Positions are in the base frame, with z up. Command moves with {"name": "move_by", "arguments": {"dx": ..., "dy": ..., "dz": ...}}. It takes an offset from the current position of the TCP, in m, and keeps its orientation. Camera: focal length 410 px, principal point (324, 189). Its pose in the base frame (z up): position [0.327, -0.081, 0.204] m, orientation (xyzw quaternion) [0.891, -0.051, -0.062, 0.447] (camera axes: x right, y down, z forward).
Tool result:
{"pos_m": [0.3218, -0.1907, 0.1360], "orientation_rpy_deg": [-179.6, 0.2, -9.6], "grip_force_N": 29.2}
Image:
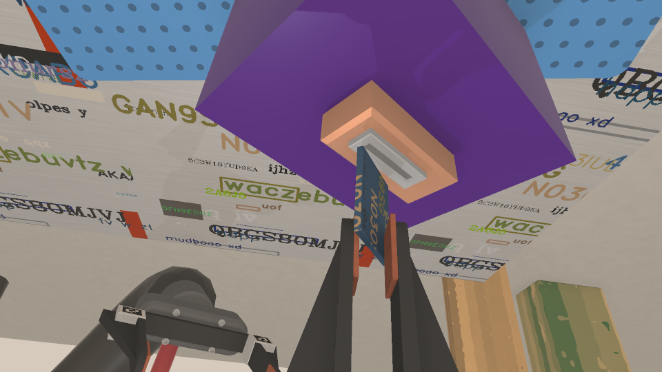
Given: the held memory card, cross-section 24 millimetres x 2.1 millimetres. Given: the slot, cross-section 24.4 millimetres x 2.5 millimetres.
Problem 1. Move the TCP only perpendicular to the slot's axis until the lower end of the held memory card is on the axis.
{"name": "move_by", "arguments": {"dx": 0.0054, "dy": -0.0031, "dz": 0.0000}}
